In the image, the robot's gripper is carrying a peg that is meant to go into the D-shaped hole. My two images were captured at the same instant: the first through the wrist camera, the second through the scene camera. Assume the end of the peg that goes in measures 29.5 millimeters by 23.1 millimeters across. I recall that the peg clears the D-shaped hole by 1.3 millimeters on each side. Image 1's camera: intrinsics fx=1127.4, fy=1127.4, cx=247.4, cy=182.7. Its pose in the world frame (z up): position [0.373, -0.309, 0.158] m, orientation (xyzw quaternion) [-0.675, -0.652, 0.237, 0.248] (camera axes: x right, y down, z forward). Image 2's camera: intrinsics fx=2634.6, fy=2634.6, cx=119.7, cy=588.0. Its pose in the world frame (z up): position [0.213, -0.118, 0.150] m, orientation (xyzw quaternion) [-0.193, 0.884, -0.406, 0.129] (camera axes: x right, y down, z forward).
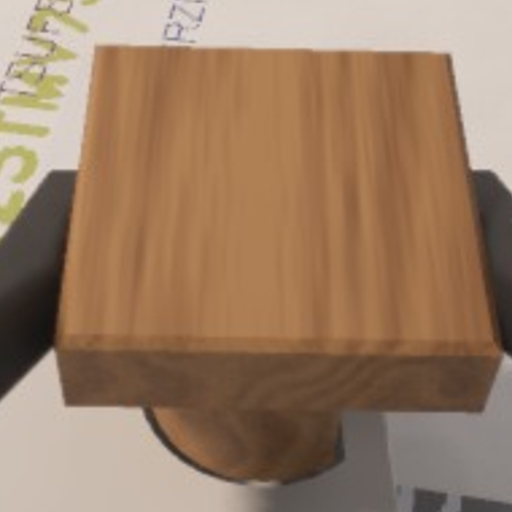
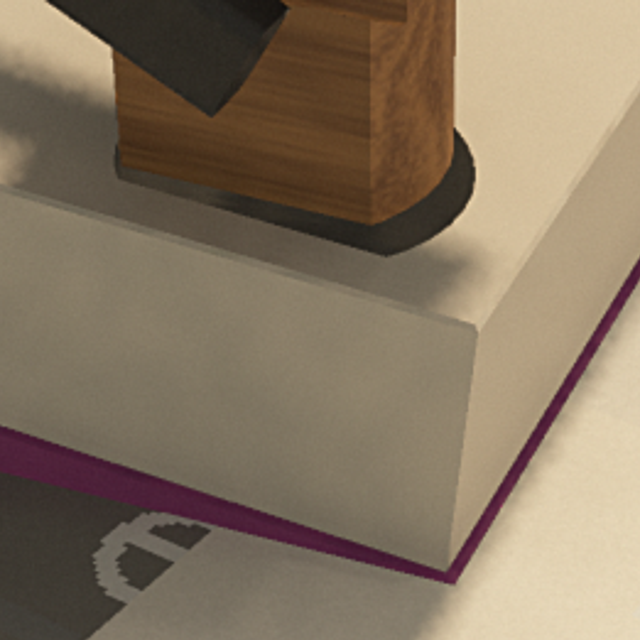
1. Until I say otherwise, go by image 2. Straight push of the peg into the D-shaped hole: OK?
Not yet. Swing the peg's back end 5° right, pivoting on its leading end. Roll it 2° counterclockwise, as seen from its back end. Then guide it straight in.

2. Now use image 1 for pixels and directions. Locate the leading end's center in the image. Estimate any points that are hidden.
(262,376)

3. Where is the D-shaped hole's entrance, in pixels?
(261,376)

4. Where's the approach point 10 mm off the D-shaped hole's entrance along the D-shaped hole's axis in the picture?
(262,328)

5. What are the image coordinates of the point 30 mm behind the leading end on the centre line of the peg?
(272,230)

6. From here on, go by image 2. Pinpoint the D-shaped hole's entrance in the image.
(294,162)

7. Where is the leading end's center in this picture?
(286,146)

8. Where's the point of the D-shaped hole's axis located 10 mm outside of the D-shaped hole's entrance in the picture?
(301,64)

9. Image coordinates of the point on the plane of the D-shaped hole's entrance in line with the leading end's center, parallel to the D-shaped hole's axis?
(285,160)

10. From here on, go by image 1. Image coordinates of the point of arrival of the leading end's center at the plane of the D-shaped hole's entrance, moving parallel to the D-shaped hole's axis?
(262,382)

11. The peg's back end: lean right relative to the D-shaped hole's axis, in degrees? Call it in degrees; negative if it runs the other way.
2

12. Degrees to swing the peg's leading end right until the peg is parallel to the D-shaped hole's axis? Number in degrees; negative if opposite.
2
